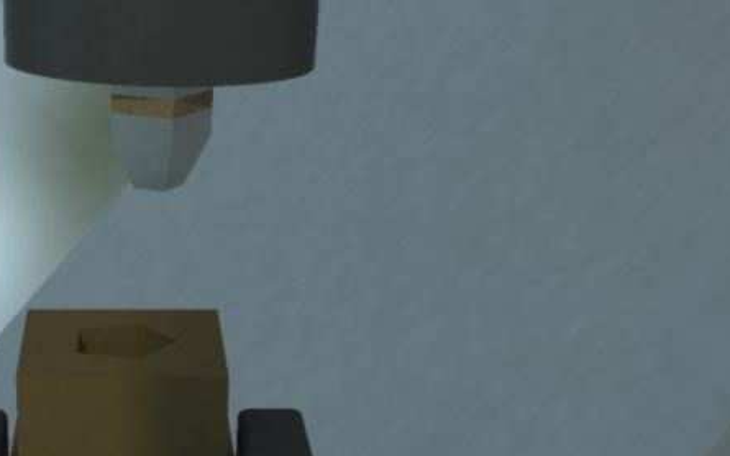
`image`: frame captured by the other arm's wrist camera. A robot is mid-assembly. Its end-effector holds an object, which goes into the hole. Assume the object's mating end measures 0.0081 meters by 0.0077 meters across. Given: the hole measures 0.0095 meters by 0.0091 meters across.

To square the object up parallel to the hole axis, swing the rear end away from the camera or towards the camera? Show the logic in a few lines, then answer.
Tip at (156, 184)
10 mm back along its center line: (158, 57)
If it were straight, that would be at (157, 56)
The difference has a component of 0.8 px towards the camera
At about 2.26 px/mm, that's 0.8 / 2.26 = 0.4 mm
Its rear end leans asin(0.4 / 10) = 2° that way, so its tip points away from the camera
So: away
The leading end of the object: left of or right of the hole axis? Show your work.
Tip at (156, 184), hole at (122, 340)
Gap along the axis ≈ 16.3 mm
Pushed straight in, it lands at (154, 373)
Its miss has a component of 31.8 px right
Scale that way ≈ 11.41 px/mm
Offset = 31.8 / 11.41 = 2.8 mm
So: right
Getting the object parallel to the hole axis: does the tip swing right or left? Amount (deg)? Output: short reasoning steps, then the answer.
Tip at (156, 184)
10 mm back along its center line: (158, 57)
If it were straight, that would be at (157, 56)
The difference has a component of 1.7 px right
At about 12.91 px/mm, that's 1.7 / 12.91 = 0.1 mm
Its rear end leans asin(0.1 / 10) = 1° that way, so its tip points left
So: right, 1°
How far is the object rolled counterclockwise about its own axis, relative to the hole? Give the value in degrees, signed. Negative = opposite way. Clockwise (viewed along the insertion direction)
-3
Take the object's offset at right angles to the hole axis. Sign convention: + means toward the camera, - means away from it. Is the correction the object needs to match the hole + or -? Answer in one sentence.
The correction is -.
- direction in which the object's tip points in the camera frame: [-0.01, 0.88, 0.47]
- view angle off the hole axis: 70°
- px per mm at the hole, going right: 11.1
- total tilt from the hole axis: 2°
